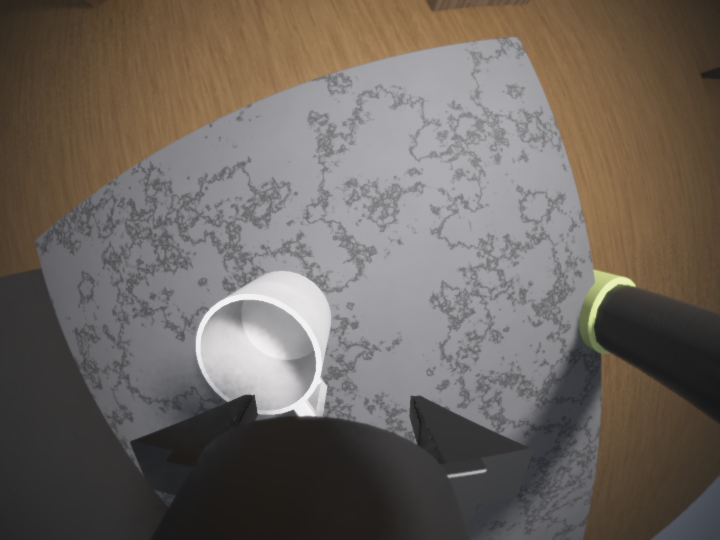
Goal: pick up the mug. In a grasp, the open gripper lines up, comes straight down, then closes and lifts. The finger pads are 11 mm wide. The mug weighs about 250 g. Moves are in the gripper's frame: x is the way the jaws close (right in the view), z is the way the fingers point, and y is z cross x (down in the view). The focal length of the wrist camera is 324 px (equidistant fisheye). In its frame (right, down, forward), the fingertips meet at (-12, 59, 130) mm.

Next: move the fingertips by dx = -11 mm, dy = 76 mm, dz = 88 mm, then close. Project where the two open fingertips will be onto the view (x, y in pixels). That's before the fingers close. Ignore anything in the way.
(285, 426) and (372, 427)

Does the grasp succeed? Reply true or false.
false

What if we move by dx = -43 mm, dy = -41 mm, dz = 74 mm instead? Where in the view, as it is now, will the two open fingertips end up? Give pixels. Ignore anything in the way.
(219, 282) and (321, 282)

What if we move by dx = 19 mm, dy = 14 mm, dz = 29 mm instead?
(308, 400) and (433, 397)

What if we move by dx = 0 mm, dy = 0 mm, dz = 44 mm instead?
(277, 363) and (397, 363)

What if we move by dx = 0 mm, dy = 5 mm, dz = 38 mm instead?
(275, 376) and (398, 376)
